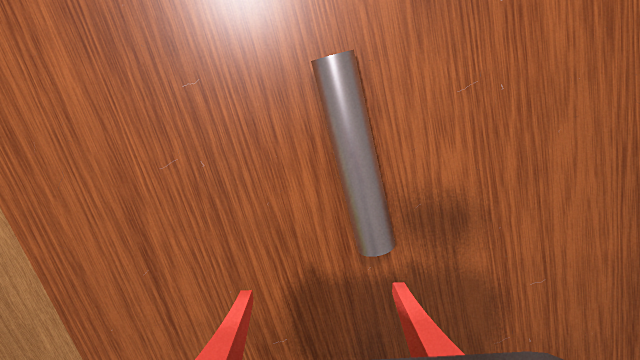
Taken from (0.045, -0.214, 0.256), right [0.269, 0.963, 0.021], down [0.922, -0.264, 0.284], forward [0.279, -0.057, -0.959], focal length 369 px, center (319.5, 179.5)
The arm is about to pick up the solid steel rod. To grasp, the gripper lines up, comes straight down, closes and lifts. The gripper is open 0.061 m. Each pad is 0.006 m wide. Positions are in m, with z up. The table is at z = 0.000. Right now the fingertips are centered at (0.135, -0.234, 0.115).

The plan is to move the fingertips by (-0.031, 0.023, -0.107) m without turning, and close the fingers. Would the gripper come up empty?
No

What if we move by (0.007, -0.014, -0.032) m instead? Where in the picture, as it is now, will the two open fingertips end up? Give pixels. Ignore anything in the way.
(240, 276) and (356, 270)

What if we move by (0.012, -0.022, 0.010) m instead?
(209, 344) and (353, 337)
